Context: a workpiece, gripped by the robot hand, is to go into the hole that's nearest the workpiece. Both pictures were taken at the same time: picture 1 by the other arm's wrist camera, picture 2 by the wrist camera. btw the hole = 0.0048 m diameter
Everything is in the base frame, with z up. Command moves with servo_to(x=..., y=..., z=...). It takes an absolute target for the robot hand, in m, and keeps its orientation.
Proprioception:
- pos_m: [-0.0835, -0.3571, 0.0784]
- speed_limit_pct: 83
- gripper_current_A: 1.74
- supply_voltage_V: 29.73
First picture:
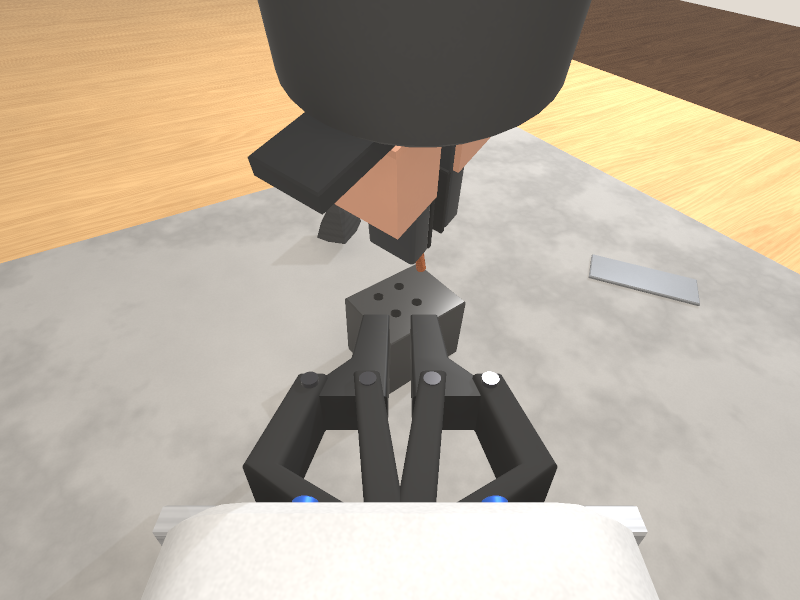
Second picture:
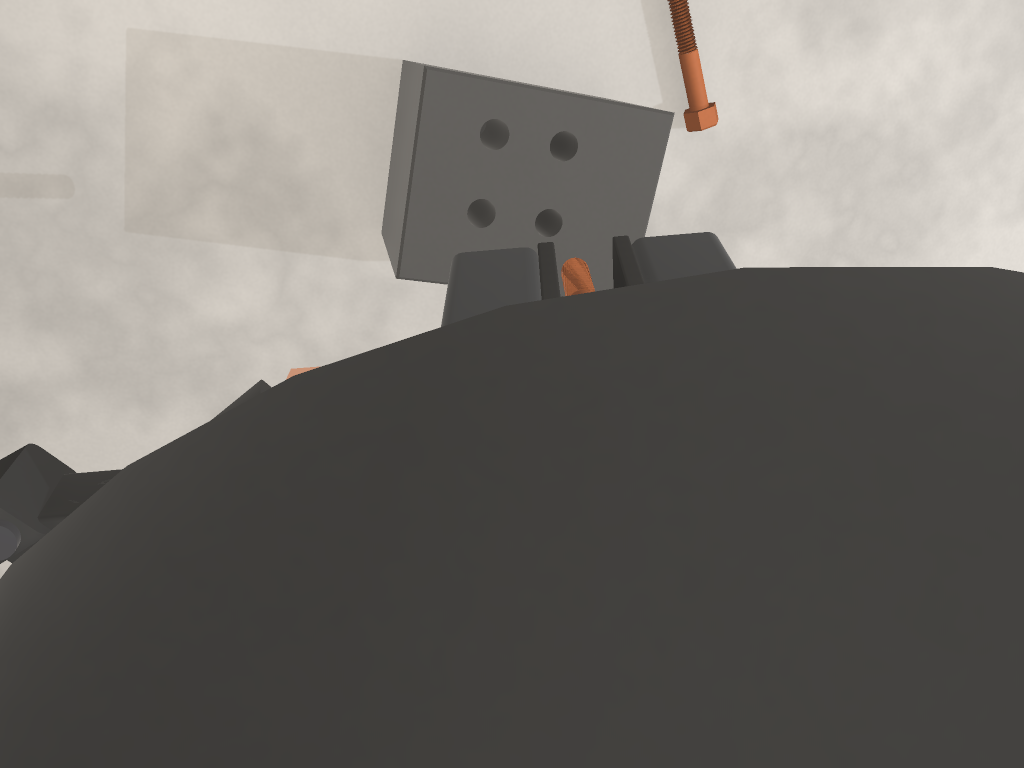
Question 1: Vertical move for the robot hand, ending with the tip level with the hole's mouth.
servo_to(x=-0.0835, y=-0.3571, z=0.0566)
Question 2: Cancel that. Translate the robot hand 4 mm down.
servo_to(x=-0.0835, y=-0.3571, z=0.0744)
